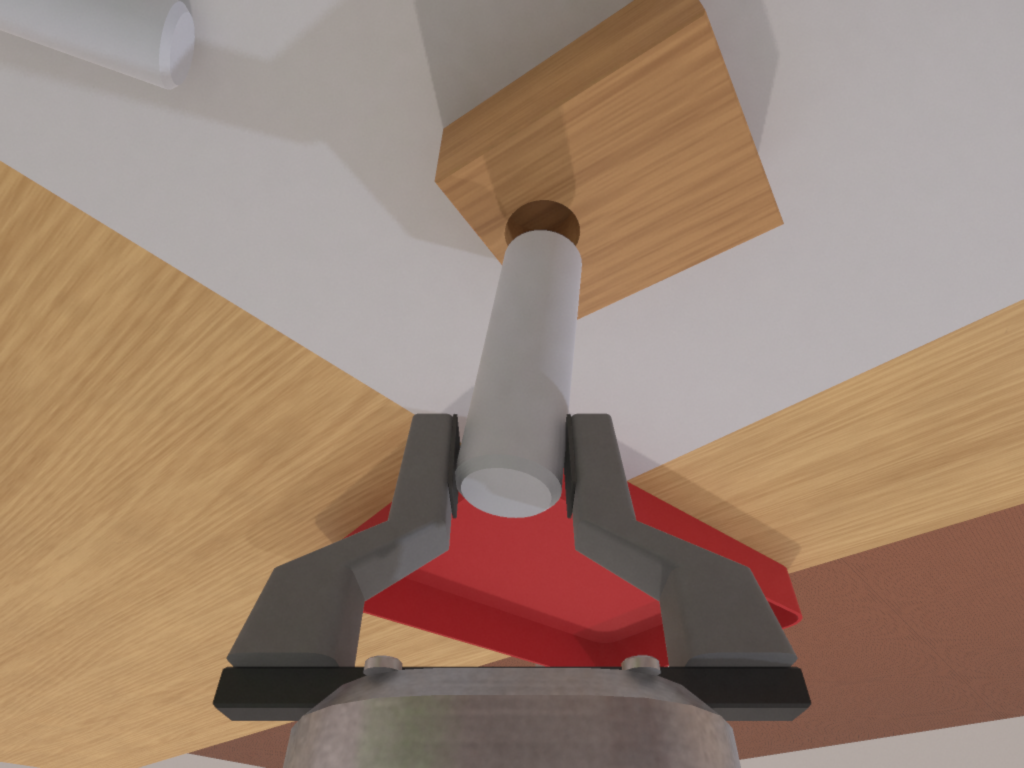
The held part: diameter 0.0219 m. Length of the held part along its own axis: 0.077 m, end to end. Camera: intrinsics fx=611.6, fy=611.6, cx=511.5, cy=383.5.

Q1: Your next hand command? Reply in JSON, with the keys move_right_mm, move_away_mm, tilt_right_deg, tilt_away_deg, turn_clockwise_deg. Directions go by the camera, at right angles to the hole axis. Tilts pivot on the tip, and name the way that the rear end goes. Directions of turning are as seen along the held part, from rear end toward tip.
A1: {"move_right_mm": 0.2, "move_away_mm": -1.2, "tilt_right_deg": 8, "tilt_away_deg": 0, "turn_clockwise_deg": 0}

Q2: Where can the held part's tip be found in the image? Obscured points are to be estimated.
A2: x=543, y=259

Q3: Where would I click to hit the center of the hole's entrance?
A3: x=542, y=233

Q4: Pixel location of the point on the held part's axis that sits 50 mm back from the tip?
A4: x=522, y=391

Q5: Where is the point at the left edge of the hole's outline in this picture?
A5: x=504, y=236

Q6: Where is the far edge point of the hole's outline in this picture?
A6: x=544, y=264

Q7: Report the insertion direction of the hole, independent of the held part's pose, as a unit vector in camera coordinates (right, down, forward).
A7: [0.00, -0.74, 0.67]

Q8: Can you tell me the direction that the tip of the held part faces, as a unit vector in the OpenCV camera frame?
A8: [0.13, -0.74, 0.66]

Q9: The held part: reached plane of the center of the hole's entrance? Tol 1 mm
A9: no

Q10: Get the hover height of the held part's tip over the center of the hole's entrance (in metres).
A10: 0.0110 m

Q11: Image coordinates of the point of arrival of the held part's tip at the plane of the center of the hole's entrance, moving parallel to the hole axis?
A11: x=542, y=237
